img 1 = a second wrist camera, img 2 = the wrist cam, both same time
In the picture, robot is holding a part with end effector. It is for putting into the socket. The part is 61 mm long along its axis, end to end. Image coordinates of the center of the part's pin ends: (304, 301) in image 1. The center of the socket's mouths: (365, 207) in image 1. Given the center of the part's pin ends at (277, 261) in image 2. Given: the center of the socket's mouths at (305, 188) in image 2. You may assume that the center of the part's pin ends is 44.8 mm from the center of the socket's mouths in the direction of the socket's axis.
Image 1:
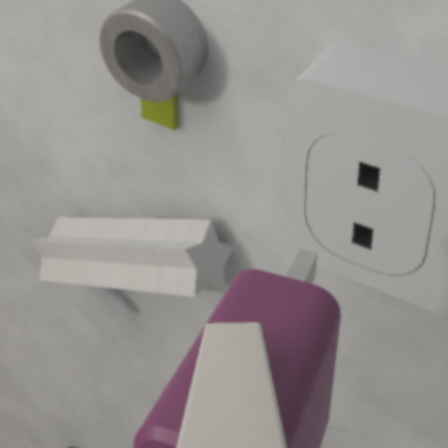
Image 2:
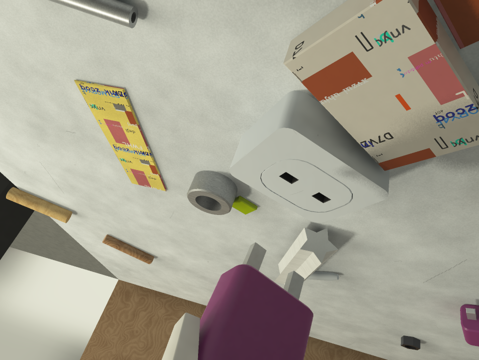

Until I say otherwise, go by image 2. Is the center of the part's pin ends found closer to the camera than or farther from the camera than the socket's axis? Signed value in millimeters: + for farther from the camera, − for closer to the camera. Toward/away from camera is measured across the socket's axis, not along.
-5.7
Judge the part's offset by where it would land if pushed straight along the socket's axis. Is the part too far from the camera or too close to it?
Too close to the camera, by 5.7 mm.
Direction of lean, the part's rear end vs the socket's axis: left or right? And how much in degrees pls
Left, 4.4°
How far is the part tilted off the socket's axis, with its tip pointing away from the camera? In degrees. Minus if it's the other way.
13.3
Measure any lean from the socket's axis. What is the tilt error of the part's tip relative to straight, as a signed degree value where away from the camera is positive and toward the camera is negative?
+13.3°
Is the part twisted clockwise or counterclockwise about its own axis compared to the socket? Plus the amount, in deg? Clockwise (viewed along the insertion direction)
Counterclockwise, 1.5°
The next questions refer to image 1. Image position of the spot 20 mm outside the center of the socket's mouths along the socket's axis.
(337, 252)
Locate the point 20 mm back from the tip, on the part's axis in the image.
(277, 360)
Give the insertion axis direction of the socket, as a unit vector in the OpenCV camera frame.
[0.51, -0.46, 0.72]
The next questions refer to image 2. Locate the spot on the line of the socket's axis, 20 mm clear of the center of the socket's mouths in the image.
(298, 221)
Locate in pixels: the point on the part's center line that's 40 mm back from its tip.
(247, 348)
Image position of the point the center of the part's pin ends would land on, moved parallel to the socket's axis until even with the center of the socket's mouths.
(297, 180)
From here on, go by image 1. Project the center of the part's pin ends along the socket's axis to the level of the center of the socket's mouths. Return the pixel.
(374, 189)
